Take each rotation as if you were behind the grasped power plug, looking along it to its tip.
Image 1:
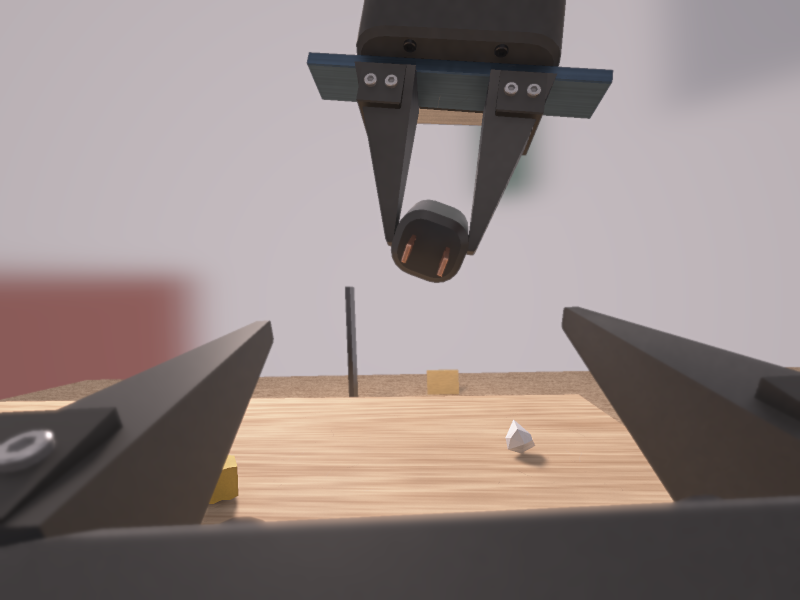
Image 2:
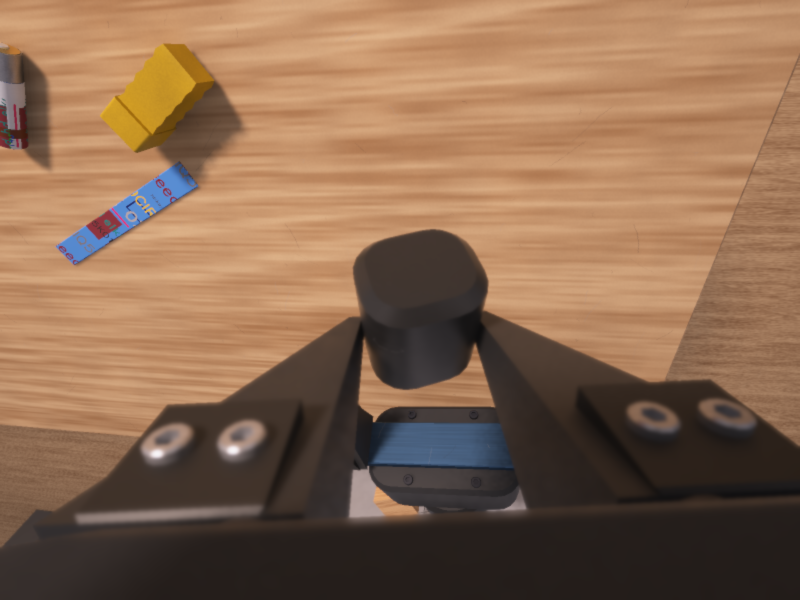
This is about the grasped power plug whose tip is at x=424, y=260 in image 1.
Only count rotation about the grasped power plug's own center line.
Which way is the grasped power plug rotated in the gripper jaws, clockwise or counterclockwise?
Counterclockwise
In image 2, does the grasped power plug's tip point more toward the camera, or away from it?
Away
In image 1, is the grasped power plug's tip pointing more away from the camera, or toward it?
Toward
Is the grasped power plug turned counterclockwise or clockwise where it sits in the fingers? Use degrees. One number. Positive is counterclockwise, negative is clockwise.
14.1
